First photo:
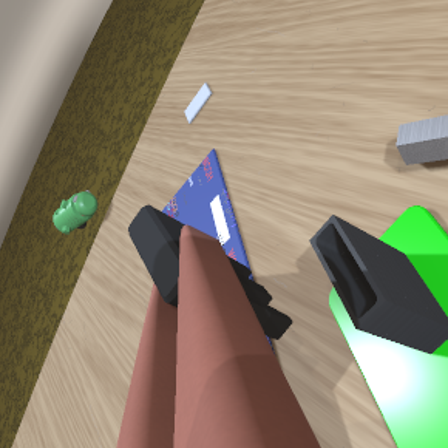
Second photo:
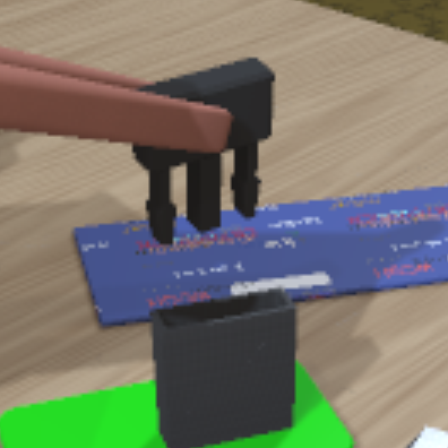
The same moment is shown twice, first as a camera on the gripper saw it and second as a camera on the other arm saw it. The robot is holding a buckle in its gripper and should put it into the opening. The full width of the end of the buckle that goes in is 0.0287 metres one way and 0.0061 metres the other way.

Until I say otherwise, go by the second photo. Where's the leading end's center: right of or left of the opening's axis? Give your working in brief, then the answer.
Leading end at [204, 225], opening at [223, 309]
Gap along the axis ≈ 11.5 mm
Pushed straight in, it lands at [205, 268]
Its miss has a component of 17.3 px left
Scale that way ≈ 4.17 px/mm
Offset = 17.3 / 4.17 = 4.1 mm
Answer: Left
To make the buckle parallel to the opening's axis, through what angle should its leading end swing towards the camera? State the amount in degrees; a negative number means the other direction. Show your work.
If it were straight, the buckle would be seen about 63° from end-on
It's seen about 57° from end-on
Its rear end leans 63 - 57 = 6° towards the camera, so its leading end points away from the camera
Answer: 6
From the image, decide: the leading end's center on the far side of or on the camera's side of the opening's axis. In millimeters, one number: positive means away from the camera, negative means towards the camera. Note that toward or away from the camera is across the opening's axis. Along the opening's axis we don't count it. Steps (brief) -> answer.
The second photo: leading end at [204, 225], opening at [223, 309]
The first photo: leading end at [262, 301], opening at [344, 267]
Let g be the gap along the axis, d the offset away from the second photo's camera, and s the offset to the right in the second photo
s ≈ -4.2 mm
In the second photo it looks 19.6 mm out along the axis: 0.86 g + 0.51 d = 19.6
In the first photo it looks 16.6 mm across the axis (down is positive): 0.72 d - 0.7 s = 16.6
Solving: g = 11.5 mm, d = 19.0 mm
Answer: 19.0
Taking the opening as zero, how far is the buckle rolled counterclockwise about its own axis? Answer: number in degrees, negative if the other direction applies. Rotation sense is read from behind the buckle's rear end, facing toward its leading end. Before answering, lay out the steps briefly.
Across its leading end, its midline runs from [156, 240] to [249, 210]
Matched to the opening, that would run from [151, 234] to [255, 216]
So it's rolled about 13° counterclockwise
Answer: 13
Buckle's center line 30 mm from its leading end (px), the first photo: [173, 257]
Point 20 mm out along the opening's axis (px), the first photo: [288, 242]
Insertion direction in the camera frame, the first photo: [0.80, 0.35, 0.48]
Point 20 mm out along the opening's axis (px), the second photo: [222, 229]
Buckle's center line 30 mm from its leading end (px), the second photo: [203, 105]
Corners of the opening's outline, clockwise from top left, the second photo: [157, 312], [278, 290], [289, 305], [166, 328]
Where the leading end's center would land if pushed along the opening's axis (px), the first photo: [293, 312]
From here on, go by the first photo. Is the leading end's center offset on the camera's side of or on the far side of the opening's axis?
Far side
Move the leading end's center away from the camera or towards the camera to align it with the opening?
Towards
